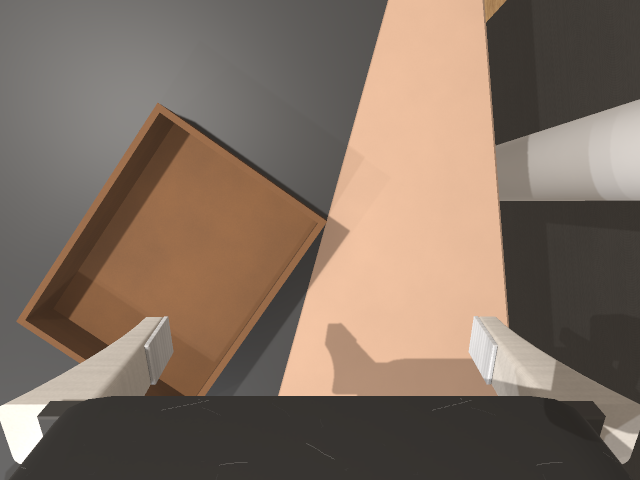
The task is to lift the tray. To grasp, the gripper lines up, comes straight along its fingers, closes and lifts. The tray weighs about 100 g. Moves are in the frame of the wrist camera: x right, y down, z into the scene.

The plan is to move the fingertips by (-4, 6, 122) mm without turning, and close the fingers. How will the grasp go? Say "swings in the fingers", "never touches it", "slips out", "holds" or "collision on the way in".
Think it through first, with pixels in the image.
Open fingertips: (232, 300) and (396, 300)
Their height above the table: 7 mm
Way in: clear.
The fingers overlap it by 26 mm from their tips.
Width at the pads: 14 mm
Once gripped, the pads press on it head-on.
Weight: about 100 g
Center of mass: (181, 266)
The pads can hold that.
Answer: holds

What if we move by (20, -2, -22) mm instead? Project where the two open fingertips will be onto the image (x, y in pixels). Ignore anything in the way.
(211, 343) and (562, 343)

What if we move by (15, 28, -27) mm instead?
(187, 447) and (553, 447)
